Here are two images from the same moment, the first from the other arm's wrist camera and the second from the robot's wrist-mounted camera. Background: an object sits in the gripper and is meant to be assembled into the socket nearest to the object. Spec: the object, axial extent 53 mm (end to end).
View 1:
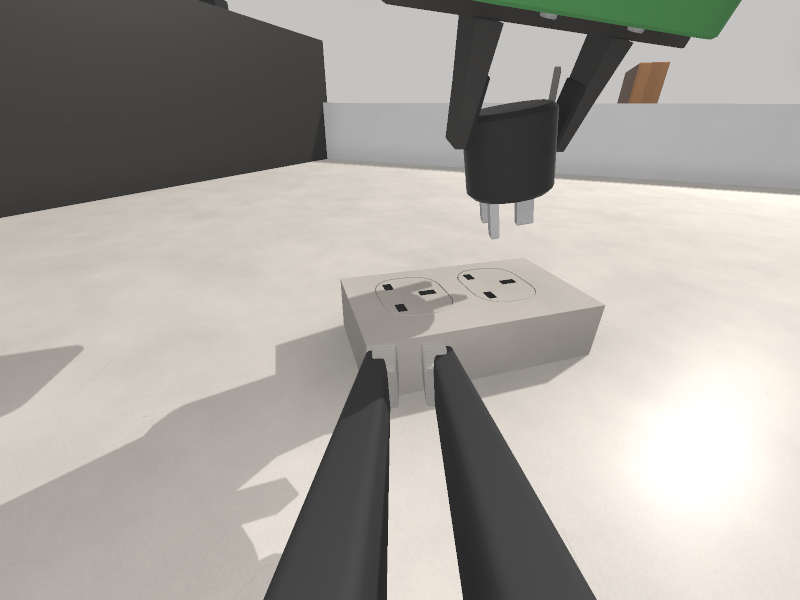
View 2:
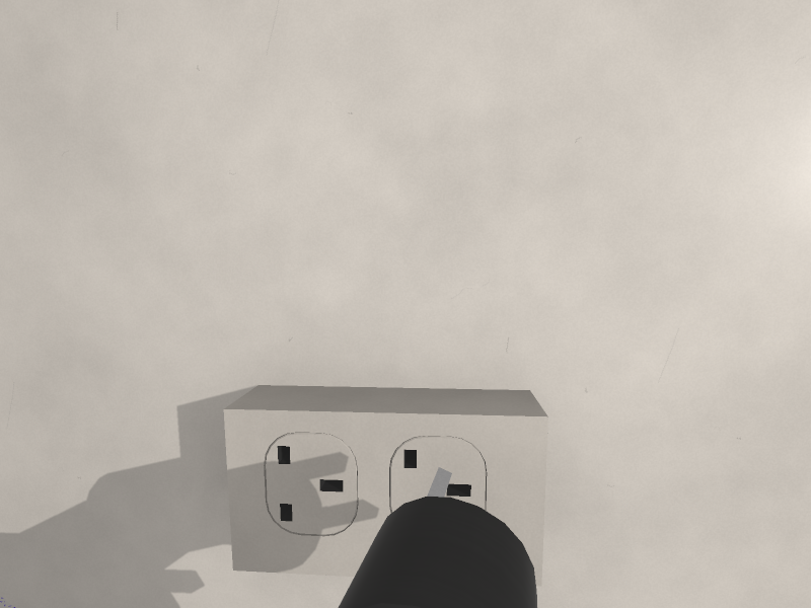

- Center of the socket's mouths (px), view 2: (437, 489)
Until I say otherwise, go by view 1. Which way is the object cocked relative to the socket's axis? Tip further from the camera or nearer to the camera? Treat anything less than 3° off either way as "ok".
Further
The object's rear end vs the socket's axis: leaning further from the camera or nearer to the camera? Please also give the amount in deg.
Nearer, 7°
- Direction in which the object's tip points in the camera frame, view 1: [0.17, 0.84, 0.52]
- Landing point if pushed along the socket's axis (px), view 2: (456, 474)
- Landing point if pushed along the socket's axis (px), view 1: (500, 277)
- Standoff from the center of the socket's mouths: 28 mm
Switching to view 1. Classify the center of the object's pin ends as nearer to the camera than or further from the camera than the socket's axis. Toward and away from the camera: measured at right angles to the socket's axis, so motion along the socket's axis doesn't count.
Further
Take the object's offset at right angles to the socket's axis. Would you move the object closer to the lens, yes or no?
Yes
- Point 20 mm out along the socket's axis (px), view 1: (500, 246)
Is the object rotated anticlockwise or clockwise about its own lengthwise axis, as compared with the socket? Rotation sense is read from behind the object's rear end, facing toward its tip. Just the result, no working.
Clockwise
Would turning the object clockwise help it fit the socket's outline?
No.
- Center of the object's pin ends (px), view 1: (508, 225)
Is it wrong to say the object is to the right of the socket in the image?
No
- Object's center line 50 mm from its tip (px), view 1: (507, 114)
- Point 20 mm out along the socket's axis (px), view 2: (437, 525)
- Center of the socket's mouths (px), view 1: (495, 283)
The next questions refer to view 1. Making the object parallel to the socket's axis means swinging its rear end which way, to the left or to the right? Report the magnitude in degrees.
Right, 9°
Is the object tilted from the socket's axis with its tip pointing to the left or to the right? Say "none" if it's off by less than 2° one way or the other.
Right
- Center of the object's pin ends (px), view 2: (460, 526)
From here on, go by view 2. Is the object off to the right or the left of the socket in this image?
The right
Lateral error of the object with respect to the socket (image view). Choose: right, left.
Right
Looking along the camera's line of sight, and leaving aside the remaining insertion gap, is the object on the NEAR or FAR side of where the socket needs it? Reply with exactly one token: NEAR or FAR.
NEAR
